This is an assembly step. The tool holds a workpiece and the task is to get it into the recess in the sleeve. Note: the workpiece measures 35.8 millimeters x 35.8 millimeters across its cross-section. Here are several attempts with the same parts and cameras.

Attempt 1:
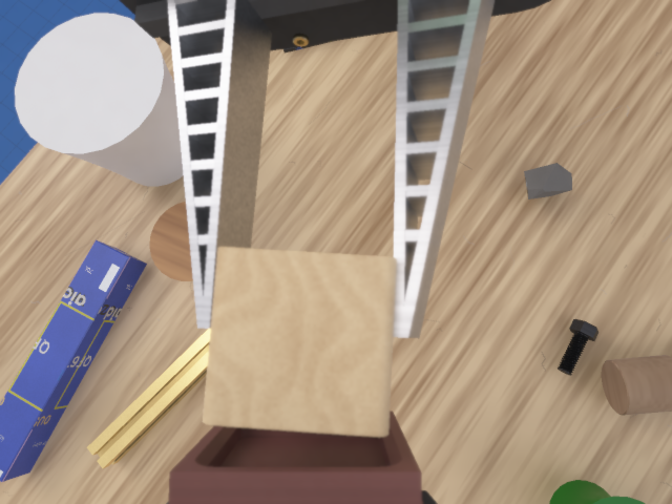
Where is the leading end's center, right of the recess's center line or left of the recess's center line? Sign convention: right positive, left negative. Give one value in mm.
0

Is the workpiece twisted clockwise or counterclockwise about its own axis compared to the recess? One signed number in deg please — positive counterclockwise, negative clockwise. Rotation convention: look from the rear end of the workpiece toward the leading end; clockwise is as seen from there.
-1

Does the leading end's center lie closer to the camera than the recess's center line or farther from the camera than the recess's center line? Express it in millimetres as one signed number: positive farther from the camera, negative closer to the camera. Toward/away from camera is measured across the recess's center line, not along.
-5

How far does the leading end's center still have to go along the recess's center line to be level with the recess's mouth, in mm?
7 mm

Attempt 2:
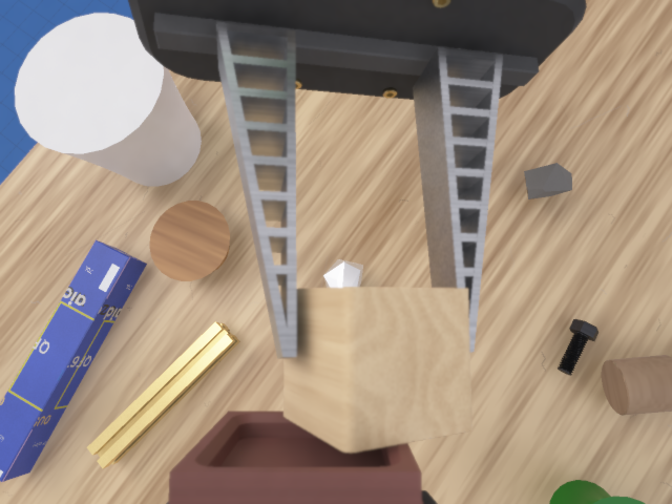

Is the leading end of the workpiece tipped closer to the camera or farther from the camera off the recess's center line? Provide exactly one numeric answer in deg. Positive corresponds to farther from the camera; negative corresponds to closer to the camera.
0

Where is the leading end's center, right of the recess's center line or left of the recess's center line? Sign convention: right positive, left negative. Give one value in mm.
+17

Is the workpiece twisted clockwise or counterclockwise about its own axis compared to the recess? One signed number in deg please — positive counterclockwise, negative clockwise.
+29

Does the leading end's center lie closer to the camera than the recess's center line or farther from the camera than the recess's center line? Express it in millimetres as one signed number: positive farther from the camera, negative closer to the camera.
+10

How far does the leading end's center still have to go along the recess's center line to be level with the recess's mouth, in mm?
0 mm
